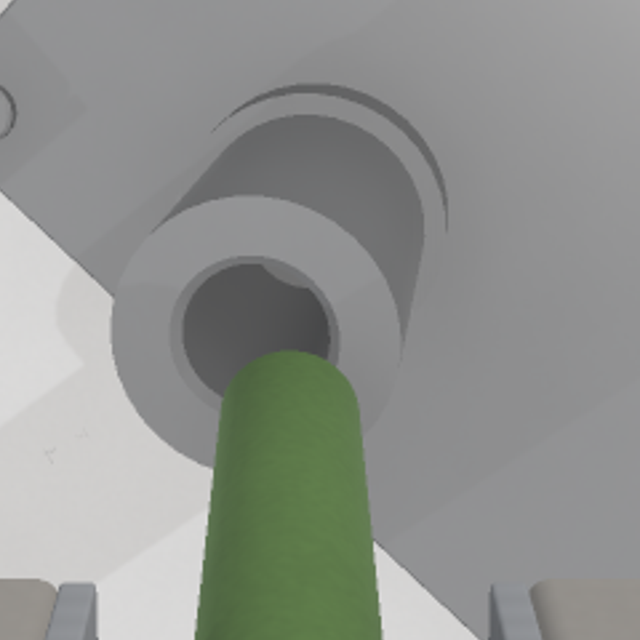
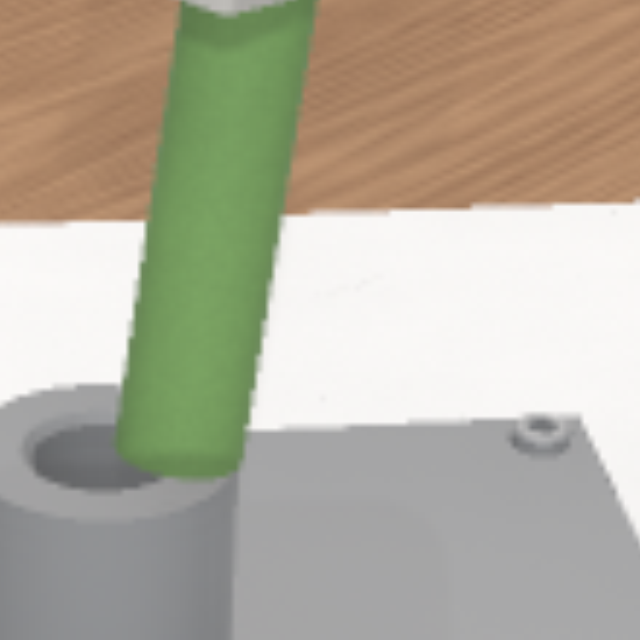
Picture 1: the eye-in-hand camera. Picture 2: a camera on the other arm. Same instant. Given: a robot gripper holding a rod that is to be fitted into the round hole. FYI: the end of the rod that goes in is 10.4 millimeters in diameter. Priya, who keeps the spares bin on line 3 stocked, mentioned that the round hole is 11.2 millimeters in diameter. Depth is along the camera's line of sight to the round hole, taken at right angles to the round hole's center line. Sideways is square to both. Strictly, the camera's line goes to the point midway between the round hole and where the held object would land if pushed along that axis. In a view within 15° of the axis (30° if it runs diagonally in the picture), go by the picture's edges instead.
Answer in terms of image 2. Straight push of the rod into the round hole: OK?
Not yet. Tilt the rod's tail end 6 degrees to the left and 5 degrees nearer to the camera, pivoting on its leading end. Move the rod 6.1 mm to the left and 1.3 mm further from the camera. Then push it straight in.
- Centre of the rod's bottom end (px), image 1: (289, 416)
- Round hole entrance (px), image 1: (253, 339)
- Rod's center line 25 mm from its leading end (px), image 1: (288, 592)
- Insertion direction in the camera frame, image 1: [0.14, -0.18, 0.97]
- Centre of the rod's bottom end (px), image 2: (178, 450)
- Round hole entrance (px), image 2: (101, 450)
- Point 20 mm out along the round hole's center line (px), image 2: (107, 225)
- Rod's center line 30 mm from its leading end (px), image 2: (233, 98)
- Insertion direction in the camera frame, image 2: [-0.05, 0.90, 0.43]
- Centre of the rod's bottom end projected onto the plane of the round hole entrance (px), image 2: (178, 460)
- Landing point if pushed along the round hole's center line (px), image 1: (291, 412)
